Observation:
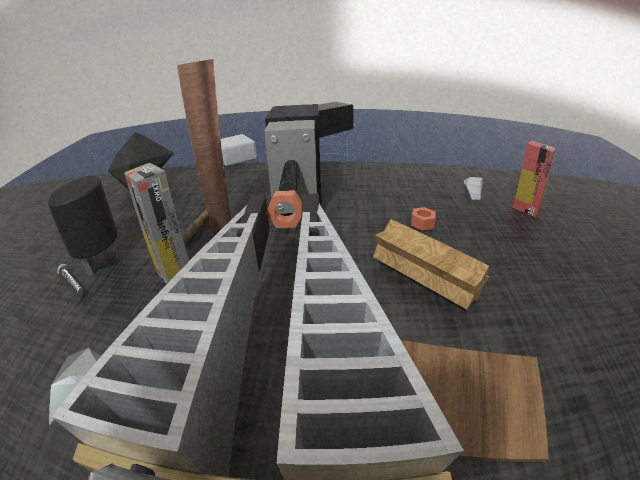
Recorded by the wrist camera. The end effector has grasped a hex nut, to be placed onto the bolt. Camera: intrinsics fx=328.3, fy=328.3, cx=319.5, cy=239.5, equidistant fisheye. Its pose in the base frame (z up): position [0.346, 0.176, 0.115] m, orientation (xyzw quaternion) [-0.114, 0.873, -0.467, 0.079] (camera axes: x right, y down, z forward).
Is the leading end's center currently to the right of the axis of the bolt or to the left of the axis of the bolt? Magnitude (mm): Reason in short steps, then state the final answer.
Leading end at (286, 206), bolt at (287, 189)
Gap along the axis ≈ 19.5 mm
Pushed straight on, it lands at (288, 189)
Its miss has a component of 1.1 px right
Scale that way ≈ 1.83 px/mm
Offset = 1.1 / 1.83 = 0.6 mm
Answer: right, 0.6 mm
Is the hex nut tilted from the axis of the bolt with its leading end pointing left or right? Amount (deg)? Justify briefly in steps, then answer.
Leading end at (286, 206)
10 mm back along its center line: (284, 212)
If it were straight, that would be at (284, 216)
The difference has a component of 0.6 px left
At about 2.14 px/mm, that's 0.6 / 2.14 = 0.3 mm
Its back end leans asin(0.3 / 10) = 2° that way, so its leading end points right
Answer: right, 2 degrees
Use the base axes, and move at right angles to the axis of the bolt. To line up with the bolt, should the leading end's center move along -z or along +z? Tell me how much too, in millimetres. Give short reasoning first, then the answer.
Move right ≈ -0.6 mm, along [-0.93, -0.28, -0.22]
Move to the far side ≈ -0.1 mm, along [0.21, 0.06, -0.97]
z: -0.6 × -0.22 + -0.1 × -0.97 = 0.2 mm
Answer: +z, 0.2 mm
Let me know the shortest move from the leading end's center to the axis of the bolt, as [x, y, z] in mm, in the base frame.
[0.6, 0.2, 0.3]
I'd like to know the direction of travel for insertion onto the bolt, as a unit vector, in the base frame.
[0.29, -0.96, 0.00]
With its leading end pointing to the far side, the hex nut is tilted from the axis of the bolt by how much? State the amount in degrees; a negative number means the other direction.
9
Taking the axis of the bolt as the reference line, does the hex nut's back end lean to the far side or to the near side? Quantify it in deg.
near side, 9 degrees
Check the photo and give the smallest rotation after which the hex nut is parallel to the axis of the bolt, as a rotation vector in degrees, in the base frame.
[-9, -3, -1]
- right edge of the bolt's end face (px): (296, 190)
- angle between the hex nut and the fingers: 11 degrees
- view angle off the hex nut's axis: 19 degrees
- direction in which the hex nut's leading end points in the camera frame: [-0.02, -0.40, 0.91]
